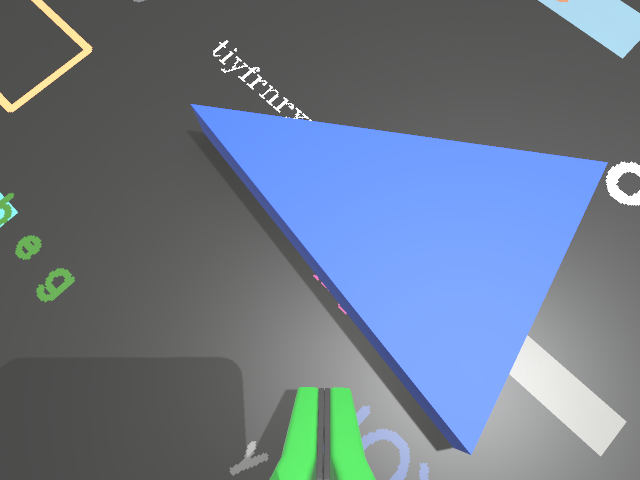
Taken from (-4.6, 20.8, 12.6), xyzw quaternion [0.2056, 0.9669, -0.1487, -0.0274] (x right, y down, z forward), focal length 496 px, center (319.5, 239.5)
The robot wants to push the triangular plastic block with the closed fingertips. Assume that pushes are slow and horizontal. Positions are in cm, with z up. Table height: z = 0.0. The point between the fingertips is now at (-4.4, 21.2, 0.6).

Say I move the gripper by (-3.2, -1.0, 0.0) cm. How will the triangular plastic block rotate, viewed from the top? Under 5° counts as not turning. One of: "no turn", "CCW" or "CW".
CCW
